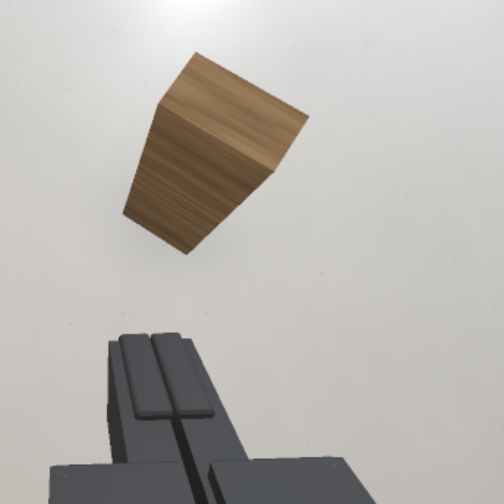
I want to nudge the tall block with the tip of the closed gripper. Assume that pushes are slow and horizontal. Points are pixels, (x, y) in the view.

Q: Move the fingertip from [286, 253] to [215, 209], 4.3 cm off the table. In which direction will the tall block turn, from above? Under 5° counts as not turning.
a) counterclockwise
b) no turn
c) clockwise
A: b
